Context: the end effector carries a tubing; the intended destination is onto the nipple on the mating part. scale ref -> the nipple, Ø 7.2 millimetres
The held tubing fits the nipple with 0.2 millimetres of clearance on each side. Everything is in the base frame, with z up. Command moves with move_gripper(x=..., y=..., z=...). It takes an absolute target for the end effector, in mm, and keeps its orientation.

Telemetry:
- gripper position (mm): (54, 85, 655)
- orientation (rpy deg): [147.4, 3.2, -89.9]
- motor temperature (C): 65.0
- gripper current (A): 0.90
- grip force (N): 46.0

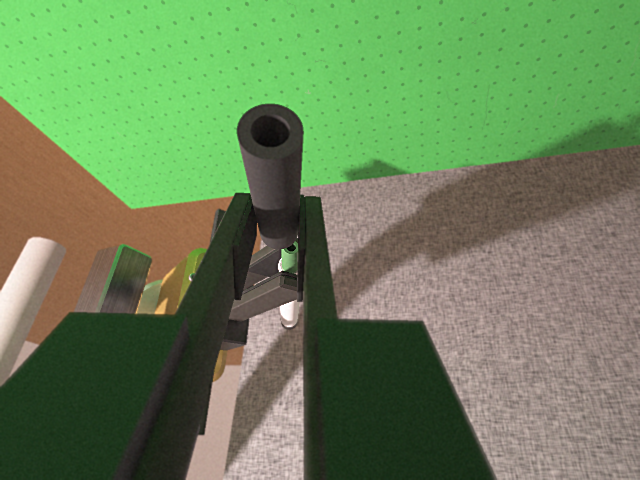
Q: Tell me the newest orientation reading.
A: [147.4, 3.2, -89.9]

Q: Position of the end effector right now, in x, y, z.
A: (54, 85, 655)
